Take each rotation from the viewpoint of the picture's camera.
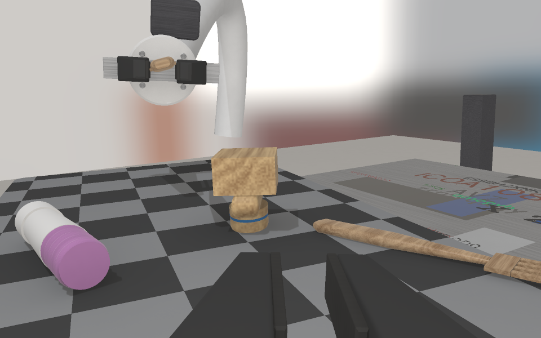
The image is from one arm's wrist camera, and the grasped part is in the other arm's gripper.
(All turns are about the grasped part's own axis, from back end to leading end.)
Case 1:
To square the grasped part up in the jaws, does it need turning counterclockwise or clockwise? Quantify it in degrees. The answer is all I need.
Clockwise, 18.0°
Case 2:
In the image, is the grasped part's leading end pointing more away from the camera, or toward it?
Toward
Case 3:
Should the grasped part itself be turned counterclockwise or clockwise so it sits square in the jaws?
Clockwise
